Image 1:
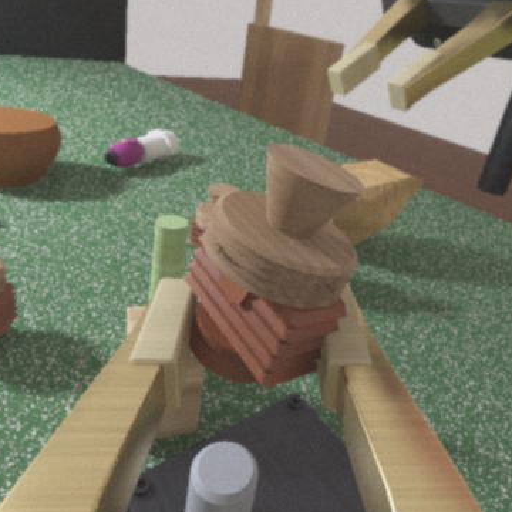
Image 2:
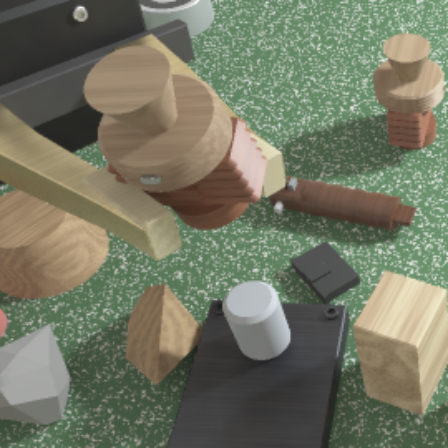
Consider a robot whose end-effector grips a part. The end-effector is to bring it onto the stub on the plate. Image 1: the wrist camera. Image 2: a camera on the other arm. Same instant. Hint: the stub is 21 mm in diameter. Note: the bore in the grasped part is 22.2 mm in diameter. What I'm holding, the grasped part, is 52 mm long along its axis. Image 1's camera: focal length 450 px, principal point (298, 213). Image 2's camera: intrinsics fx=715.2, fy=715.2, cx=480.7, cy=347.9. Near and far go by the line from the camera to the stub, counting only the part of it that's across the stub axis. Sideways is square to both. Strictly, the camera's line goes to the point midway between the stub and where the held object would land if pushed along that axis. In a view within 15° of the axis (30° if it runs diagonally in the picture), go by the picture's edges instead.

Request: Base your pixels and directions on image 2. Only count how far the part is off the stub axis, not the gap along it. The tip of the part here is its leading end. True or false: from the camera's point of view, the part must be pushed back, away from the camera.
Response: False
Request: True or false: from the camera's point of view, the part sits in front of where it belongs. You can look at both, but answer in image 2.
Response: False
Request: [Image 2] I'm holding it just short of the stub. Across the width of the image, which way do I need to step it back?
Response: To the left.
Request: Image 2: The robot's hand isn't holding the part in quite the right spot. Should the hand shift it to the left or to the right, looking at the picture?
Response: It should shift it to the left.
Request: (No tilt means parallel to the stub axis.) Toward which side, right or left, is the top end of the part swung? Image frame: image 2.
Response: left
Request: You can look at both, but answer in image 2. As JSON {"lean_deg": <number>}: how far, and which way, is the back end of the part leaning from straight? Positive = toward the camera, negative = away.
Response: {"lean_deg": 6}
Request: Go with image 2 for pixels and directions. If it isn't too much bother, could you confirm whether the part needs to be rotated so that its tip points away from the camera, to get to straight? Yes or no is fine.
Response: No
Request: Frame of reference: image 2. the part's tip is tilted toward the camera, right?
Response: no
